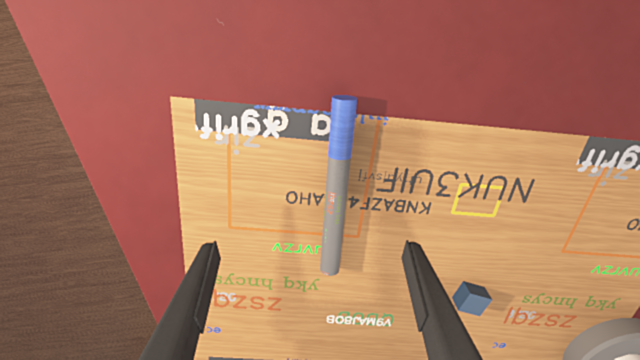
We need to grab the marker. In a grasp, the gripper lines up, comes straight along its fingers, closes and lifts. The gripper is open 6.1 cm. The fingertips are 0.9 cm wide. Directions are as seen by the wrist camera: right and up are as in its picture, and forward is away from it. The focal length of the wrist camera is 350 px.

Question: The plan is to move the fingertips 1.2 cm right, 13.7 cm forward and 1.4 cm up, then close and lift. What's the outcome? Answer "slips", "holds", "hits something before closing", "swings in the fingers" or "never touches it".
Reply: holds

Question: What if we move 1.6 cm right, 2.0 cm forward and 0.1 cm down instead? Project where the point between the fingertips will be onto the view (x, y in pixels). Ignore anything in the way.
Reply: (354, 241)

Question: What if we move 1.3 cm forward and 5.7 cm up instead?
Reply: (312, 87)

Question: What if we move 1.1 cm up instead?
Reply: (311, 216)

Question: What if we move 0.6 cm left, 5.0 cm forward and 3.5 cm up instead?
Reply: (300, 154)

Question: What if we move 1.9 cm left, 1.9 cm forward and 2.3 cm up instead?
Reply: (264, 179)

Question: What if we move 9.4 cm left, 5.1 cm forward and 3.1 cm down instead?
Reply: (117, 292)

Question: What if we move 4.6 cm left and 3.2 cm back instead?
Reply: (117, 276)
